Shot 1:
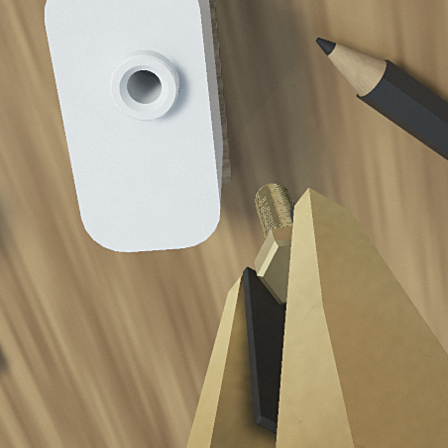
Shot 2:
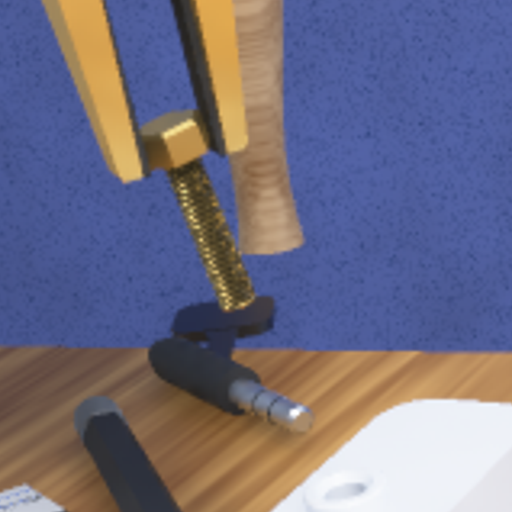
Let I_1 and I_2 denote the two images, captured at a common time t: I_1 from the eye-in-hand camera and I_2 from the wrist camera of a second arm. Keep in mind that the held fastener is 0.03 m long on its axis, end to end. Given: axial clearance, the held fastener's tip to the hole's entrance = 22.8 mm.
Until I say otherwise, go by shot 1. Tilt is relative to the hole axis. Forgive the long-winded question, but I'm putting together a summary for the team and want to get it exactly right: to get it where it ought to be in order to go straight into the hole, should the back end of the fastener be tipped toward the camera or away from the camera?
Away
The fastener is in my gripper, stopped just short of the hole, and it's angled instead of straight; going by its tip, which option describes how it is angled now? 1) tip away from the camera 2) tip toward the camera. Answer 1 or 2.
1
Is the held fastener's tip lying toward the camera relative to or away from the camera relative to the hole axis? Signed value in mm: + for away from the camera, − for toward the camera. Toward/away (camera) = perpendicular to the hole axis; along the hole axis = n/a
8.7
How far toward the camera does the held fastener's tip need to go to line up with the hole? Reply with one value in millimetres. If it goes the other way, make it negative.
8.7
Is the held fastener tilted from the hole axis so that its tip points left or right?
left
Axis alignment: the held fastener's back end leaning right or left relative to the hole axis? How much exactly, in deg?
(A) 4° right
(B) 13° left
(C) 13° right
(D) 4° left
A
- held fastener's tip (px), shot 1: (272, 199)
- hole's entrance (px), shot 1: (143, 89)
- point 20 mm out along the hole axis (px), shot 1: (132, 129)
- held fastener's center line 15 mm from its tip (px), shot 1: (284, 232)
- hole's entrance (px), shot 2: (343, 485)
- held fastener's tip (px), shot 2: (238, 301)
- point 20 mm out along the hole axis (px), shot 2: (315, 363)
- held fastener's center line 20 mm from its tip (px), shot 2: (191, 184)
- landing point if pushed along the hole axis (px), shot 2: (271, 434)
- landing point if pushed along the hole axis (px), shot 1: (268, 146)
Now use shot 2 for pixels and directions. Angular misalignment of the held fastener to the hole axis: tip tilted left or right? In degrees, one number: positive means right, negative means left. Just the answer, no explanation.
8
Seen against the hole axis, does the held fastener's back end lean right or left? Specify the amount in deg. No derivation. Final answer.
left, 8°
